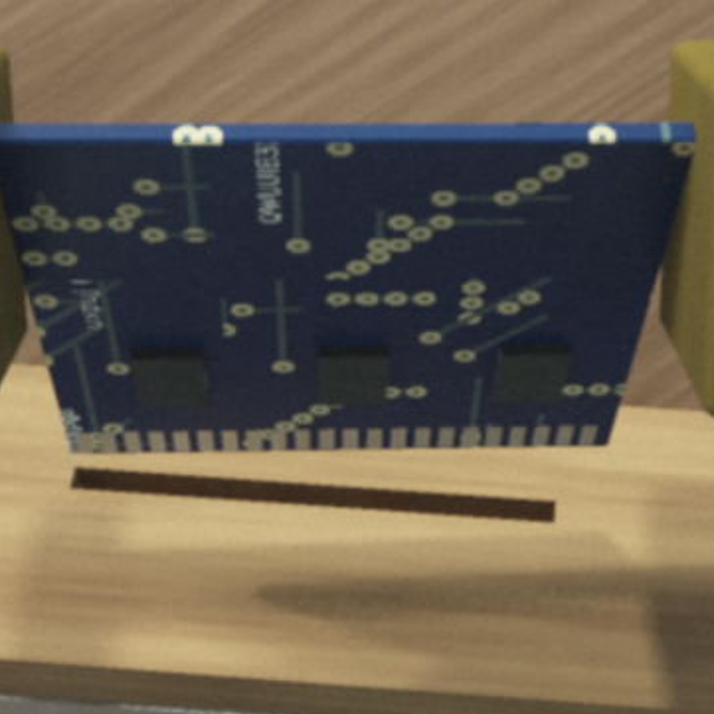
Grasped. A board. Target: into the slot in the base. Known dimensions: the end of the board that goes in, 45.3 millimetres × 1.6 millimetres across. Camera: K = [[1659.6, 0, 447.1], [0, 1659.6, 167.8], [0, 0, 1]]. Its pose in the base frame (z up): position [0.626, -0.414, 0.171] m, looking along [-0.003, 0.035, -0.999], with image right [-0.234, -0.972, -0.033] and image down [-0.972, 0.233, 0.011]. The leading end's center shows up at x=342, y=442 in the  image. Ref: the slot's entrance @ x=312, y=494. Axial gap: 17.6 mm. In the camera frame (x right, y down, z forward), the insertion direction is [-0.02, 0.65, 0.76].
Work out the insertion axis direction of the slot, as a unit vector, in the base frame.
[-0.63, 0.20, -0.75]
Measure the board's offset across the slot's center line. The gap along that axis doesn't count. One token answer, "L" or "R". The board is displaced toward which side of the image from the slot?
R
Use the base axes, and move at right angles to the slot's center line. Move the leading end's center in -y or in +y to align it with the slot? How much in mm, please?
+y, 2.7 mm
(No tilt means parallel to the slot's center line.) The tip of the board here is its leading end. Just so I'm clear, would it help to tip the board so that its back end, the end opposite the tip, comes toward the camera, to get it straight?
No
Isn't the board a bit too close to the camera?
Yes
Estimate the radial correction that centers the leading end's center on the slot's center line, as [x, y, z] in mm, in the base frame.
[4.6, 2.7, -3.2]
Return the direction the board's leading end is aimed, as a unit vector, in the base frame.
[-0.57, 0.22, -0.79]
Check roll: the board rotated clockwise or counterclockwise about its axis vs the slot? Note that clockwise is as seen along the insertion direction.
Counterclockwise
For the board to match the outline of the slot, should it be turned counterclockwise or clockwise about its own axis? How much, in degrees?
Clockwise, 7°
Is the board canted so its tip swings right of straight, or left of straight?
Left
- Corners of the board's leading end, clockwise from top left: x=77, y=438, x=601, y=430, x=603, y=447, x=75, y=455
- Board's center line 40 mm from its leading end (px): x=346, y=160
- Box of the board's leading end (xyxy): [75, 430, 603, 455]
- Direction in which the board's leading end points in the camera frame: [-0.06, 0.60, 0.80]
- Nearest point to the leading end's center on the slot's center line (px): x=304, y=392
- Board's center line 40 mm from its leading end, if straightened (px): x=324, y=125
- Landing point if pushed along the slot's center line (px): x=348, y=543
